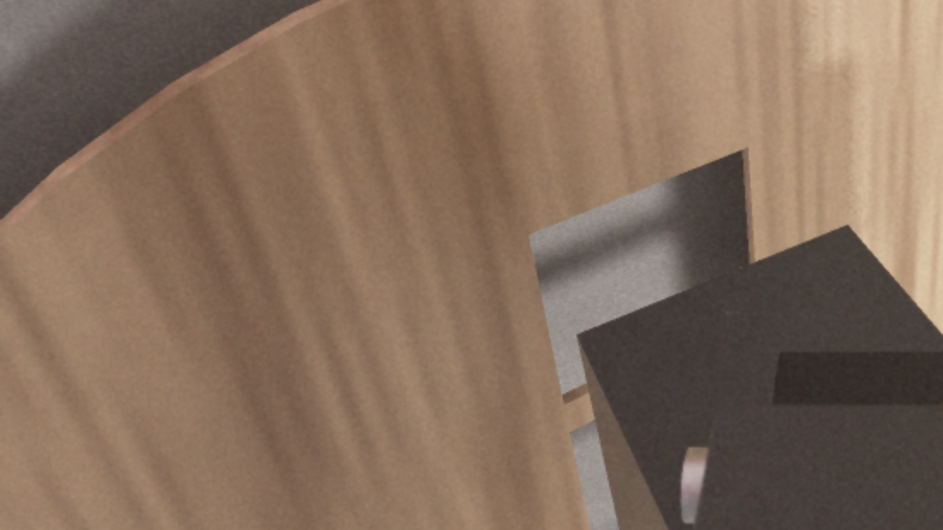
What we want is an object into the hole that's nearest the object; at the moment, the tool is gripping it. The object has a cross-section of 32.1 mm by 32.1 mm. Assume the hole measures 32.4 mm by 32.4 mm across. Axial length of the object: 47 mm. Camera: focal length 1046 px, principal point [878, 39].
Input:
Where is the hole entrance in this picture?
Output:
[656, 275]
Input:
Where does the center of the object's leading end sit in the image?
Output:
[727, 369]
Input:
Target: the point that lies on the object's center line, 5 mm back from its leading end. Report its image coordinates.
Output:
[745, 398]
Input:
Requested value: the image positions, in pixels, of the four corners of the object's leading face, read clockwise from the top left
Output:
[585, 330], [834, 229], [839, 400], [622, 506]
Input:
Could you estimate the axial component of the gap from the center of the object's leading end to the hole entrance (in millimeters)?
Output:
29.1 mm
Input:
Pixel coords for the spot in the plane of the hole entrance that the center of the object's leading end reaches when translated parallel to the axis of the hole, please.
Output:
[623, 233]
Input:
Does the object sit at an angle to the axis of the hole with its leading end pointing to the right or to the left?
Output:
right
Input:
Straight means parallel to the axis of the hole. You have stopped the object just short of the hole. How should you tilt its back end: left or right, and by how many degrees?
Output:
Right, 4.6°
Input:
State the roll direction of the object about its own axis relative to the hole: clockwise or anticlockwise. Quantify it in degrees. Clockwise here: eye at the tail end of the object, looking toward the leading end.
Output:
anticlockwise, 1.1 degrees
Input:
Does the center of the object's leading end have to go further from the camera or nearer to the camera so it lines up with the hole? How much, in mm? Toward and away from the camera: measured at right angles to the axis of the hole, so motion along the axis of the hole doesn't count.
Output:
further, 10.8 mm
